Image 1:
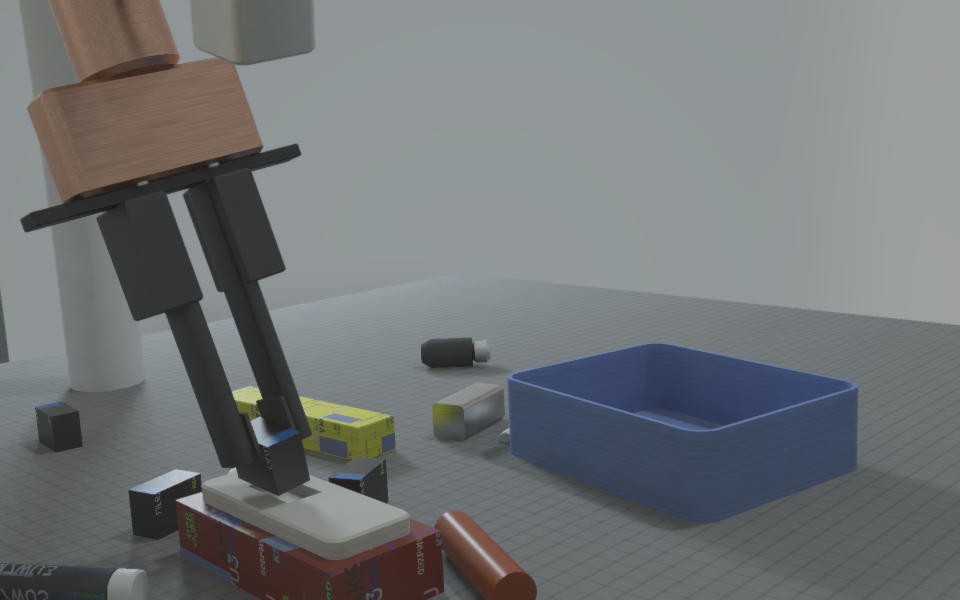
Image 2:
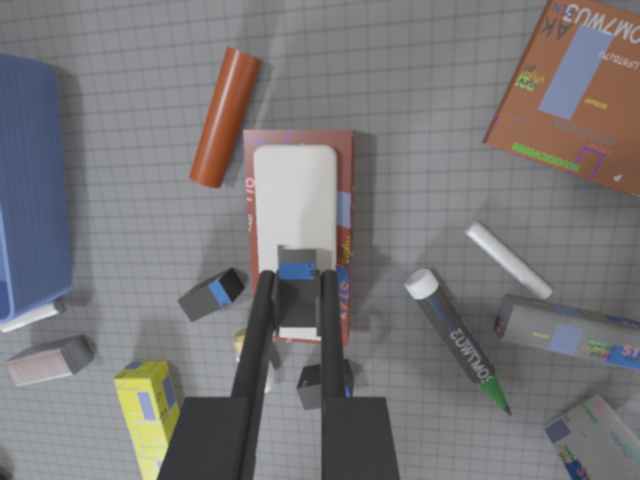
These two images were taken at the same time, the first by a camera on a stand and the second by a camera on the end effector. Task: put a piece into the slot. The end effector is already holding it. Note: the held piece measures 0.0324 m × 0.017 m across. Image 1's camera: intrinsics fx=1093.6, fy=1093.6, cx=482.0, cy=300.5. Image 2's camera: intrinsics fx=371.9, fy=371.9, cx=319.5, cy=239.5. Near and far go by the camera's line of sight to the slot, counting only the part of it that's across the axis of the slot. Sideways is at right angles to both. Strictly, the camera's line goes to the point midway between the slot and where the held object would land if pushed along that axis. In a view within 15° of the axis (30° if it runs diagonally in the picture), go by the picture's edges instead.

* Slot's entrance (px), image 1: (284, 489)
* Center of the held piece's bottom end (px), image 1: (273, 479)
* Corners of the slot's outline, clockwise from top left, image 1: (247, 486), (281, 476), (322, 492), (288, 503)
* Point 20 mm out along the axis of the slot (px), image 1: (281, 446)
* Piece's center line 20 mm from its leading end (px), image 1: (265, 438)
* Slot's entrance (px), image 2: (293, 274)
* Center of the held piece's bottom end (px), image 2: (300, 278)
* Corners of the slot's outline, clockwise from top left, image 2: (276, 244), (309, 245), (310, 302), (278, 300)
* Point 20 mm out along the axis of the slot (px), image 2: (284, 288)
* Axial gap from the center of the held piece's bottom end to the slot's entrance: 6.1 mm
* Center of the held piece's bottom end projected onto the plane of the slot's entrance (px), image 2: (302, 274)
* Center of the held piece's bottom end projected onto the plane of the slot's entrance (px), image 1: (274, 492)
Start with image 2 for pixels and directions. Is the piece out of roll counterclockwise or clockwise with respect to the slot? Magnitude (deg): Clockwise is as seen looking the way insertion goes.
0°
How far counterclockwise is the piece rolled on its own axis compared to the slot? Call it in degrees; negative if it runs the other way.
0
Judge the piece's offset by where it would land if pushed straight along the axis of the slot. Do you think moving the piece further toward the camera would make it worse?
Yes
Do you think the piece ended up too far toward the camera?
Yes
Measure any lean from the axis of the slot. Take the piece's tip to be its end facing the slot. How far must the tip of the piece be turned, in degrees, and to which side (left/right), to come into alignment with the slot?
7 degrees, right
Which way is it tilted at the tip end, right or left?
left
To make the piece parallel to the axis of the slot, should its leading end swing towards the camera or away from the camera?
Towards
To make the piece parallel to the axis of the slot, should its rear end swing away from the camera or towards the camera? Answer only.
Away
